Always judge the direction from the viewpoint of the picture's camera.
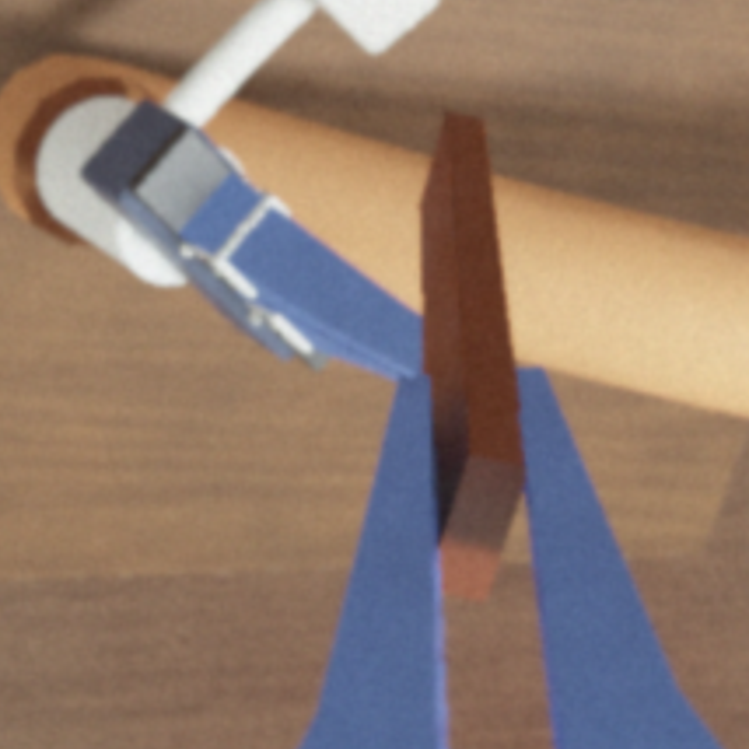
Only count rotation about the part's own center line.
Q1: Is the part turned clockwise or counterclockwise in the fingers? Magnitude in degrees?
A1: Clockwise, 19°
